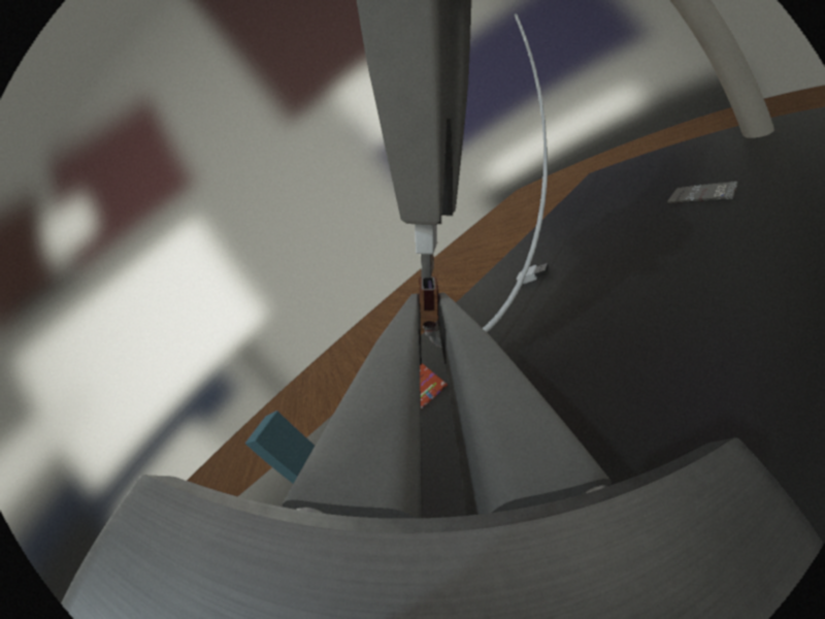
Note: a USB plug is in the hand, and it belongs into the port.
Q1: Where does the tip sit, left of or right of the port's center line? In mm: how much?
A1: 0.0 mm
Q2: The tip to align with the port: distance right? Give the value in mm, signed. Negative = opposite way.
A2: 0.0
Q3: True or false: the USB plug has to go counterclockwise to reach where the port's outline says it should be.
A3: True.
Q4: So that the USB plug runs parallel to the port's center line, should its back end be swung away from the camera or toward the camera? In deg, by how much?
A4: 0°
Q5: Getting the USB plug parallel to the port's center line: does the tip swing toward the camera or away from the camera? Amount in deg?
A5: 0°
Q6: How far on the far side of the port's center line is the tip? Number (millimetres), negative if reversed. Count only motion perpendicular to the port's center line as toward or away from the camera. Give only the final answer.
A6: -1.9
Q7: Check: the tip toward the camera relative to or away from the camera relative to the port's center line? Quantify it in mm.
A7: toward, 1.9 mm
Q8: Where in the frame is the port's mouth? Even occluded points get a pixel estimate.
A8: (428, 283)
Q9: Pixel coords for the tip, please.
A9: (427, 272)
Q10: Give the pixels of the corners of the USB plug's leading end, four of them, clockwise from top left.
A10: (425, 267), (434, 268), (431, 278), (421, 277)
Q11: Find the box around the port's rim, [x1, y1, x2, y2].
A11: [422, 277, 434, 289]
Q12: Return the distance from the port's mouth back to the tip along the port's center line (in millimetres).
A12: 6.2 mm
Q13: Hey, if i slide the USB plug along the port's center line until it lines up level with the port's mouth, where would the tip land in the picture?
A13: (428, 284)
